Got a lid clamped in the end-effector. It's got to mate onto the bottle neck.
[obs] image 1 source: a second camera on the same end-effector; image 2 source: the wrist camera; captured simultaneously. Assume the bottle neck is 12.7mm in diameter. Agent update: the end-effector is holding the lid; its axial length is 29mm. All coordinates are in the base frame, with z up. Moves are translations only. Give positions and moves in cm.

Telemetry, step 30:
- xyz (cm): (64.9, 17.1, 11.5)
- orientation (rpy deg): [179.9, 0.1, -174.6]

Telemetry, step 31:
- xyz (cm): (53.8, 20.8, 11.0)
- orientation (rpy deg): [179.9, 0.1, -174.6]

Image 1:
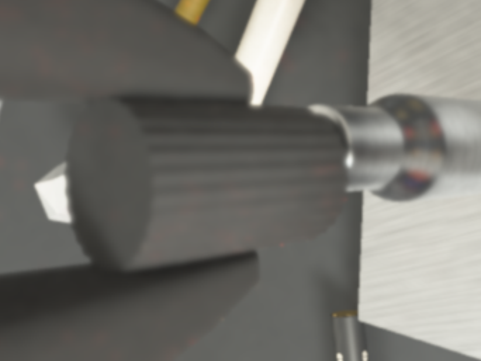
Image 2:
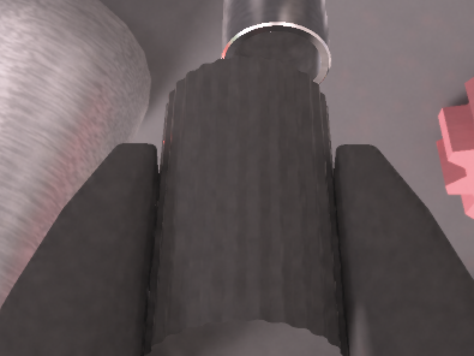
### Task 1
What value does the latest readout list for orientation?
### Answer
[179.9, 0.1, -174.6]
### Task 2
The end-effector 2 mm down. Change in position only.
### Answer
(0.0, 0.0, -0.2)
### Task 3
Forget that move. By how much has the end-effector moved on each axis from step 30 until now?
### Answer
(-11.1, 3.7, -0.5)
